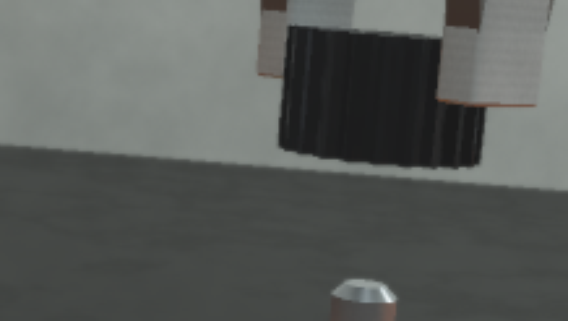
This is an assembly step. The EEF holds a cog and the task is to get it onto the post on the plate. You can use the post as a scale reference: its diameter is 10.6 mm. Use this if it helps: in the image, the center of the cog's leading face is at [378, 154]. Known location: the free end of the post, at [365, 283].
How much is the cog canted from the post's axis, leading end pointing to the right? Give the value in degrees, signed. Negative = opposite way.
0
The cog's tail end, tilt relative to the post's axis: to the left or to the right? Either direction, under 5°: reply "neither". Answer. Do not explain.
neither
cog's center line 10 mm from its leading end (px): [384, 91]
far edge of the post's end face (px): [365, 280]
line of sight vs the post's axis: 79°
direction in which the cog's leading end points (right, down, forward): [-0.08, 0.98, 0.16]
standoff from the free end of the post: 21.2 mm
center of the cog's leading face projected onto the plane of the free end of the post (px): [365, 283]
